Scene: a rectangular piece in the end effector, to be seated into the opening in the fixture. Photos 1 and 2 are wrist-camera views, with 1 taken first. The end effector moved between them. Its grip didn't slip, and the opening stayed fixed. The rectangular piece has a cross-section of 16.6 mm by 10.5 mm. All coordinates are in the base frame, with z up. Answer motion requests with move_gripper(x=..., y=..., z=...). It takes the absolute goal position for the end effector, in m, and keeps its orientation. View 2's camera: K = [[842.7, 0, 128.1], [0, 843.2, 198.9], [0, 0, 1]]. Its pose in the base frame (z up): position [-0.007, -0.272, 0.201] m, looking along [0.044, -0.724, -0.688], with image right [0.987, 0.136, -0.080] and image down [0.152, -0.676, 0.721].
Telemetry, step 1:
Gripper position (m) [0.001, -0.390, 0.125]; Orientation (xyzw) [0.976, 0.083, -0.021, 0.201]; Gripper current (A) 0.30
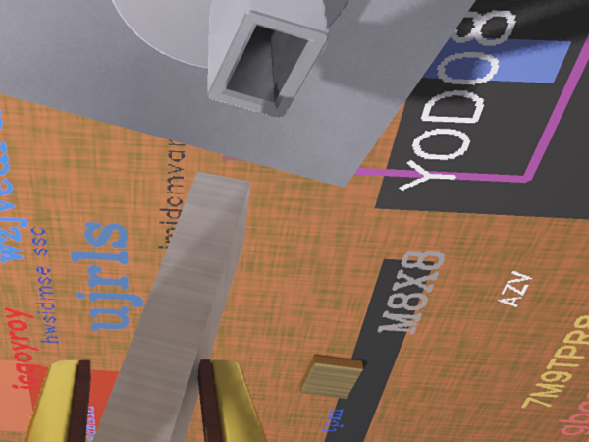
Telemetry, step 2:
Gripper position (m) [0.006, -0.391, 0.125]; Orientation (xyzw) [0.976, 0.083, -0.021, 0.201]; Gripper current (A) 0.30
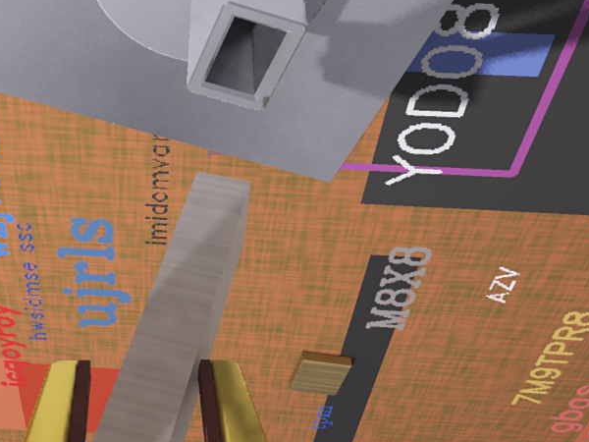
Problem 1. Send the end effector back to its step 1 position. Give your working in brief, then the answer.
Now at [0.006, -0.391, 0.125]
Move by [-0.005, 0.001, 0.000]
x: 0.006 - 0.005 = 0.001
y: -0.391 + 0.001 = -0.390
z: 0.125 + 0.000 = 0.125
Answer: move_gripper(x=0.001, y=-0.390, z=0.125)
